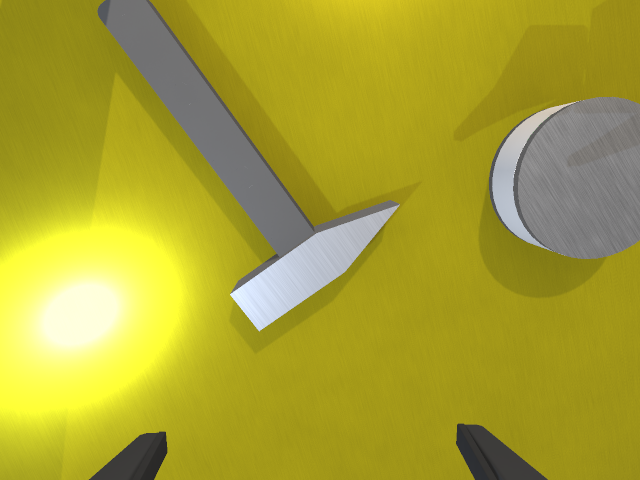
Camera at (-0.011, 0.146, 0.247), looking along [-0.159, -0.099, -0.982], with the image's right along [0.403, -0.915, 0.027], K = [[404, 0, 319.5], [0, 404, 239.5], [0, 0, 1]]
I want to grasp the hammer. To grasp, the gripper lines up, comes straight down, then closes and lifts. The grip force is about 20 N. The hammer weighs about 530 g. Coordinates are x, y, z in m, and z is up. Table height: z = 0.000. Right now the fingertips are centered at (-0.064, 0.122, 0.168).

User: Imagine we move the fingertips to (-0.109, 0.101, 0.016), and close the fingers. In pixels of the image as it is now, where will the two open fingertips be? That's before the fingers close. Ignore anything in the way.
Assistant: (260, 344) and (363, 342)

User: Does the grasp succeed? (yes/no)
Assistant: no

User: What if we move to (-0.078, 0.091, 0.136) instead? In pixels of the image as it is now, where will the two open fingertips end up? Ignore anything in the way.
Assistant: (283, 442) and (486, 437)

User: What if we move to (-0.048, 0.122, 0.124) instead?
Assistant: (232, 305) and (429, 301)

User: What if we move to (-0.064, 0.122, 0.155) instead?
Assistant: (184, 406) and (438, 400)

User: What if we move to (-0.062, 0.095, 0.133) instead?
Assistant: (291, 386) and (494, 381)

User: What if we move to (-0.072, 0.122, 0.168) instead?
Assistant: (155, 469) and (440, 461)

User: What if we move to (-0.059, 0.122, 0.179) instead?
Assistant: (156, 459) and (488, 449)

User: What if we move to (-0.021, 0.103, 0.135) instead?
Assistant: (323, 260) and (542, 257)
